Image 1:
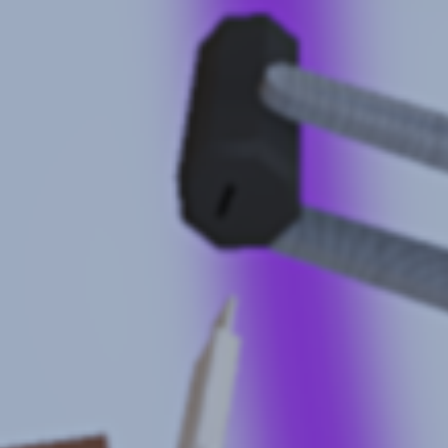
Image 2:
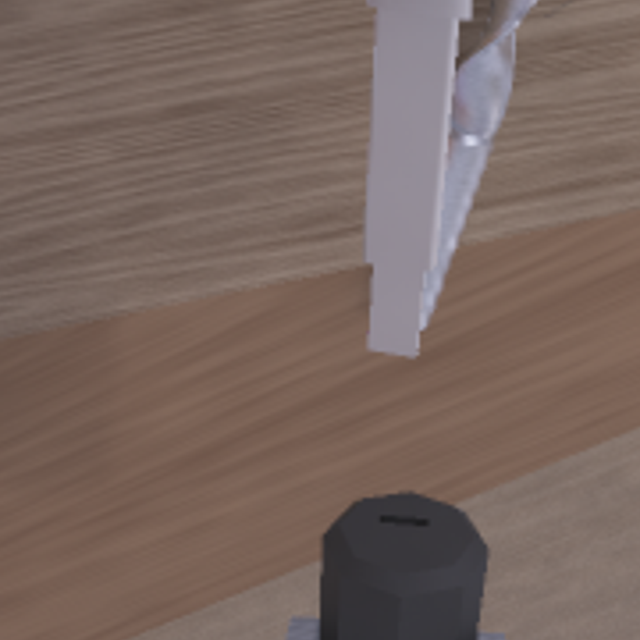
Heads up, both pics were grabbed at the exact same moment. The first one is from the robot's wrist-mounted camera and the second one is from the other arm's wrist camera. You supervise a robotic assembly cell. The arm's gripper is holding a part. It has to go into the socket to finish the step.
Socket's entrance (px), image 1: (225, 201)
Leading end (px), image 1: (224, 309)
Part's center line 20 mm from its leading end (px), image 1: (210, 390)
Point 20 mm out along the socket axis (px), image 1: (219, 267)
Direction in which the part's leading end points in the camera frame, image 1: [0.08, -0.52, 0.85]
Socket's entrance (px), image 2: (403, 520)
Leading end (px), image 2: (393, 352)
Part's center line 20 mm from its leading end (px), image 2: (405, 183)
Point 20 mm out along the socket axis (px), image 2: (415, 390)
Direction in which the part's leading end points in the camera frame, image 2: [-0.10, 0.84, 0.53]
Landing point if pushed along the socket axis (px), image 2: (380, 528)
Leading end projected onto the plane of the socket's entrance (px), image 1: (232, 220)

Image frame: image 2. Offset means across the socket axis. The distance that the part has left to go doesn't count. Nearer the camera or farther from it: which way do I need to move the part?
Farther from it.

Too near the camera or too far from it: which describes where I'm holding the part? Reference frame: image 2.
Too near the camera.

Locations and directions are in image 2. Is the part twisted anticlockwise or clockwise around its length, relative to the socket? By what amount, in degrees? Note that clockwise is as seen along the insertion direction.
9° clockwise

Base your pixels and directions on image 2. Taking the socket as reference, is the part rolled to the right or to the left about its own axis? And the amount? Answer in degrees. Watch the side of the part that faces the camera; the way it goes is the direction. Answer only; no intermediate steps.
9° left

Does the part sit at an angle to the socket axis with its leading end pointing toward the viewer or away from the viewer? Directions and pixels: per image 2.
Toward

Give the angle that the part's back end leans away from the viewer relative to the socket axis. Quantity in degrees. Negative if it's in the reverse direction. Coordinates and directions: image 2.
3

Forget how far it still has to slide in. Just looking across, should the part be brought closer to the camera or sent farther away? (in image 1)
closer

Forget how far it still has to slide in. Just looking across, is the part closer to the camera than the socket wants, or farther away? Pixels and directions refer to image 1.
farther away
